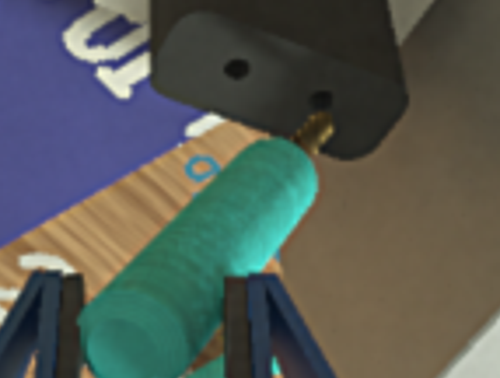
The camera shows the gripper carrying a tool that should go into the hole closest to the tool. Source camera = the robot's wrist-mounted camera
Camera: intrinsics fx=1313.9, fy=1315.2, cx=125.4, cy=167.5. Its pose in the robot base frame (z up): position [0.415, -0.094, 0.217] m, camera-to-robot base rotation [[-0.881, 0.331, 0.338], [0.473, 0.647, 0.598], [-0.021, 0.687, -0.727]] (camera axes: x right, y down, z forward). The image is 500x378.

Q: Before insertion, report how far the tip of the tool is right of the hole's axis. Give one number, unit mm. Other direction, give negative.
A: 1
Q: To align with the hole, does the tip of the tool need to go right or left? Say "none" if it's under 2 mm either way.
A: none
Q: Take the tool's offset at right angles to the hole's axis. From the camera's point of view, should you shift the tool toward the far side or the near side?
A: The far side
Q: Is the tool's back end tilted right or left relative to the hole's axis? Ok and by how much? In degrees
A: left, 15 deg
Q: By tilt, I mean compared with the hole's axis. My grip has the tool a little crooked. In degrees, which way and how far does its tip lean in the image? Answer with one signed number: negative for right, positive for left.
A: -15°
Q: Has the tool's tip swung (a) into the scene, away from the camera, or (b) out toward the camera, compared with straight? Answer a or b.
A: a
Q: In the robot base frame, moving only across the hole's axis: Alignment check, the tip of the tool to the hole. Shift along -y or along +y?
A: +y
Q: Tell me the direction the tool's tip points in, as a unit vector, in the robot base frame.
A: [-0.12, 0.51, -0.85]
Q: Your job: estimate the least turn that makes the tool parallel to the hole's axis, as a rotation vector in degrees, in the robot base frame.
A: [-31, -7, 0]
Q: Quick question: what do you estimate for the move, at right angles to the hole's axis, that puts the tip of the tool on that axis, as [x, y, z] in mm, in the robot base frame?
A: [1.5, 2.0, 0.0]
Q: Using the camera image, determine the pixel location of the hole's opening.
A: (321, 100)
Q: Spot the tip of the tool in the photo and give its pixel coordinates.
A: (329, 114)
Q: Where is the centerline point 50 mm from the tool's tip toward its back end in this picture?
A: (231, 229)
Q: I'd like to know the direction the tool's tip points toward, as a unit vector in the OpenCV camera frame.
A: [0.36, -0.29, 0.88]
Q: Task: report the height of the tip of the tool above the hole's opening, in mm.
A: 6 mm
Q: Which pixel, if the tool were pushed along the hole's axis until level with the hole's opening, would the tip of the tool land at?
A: (325, 88)
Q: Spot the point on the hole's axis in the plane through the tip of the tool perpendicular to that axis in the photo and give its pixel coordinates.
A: (325, 127)
